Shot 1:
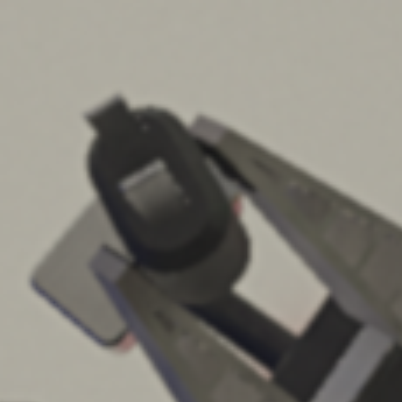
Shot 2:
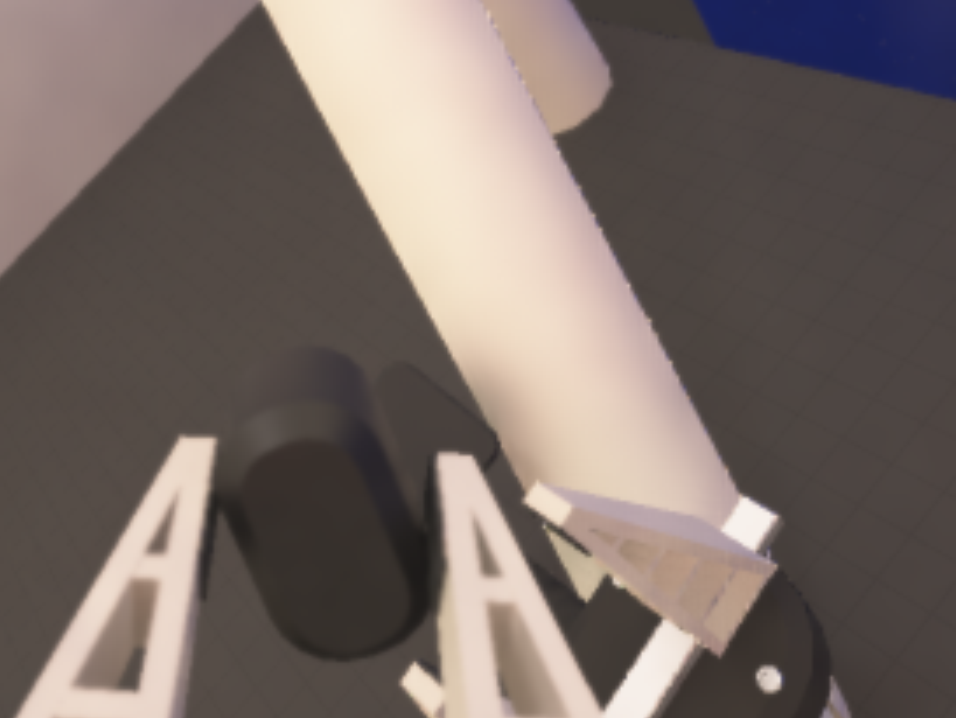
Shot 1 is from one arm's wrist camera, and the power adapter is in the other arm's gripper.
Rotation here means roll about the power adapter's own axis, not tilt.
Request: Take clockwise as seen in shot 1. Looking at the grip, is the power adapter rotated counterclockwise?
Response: no
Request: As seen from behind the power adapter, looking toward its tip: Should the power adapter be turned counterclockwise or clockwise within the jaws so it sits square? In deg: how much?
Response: clockwise, 25°
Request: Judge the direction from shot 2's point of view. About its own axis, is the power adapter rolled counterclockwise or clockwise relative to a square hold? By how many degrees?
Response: counterclockwise, 25°
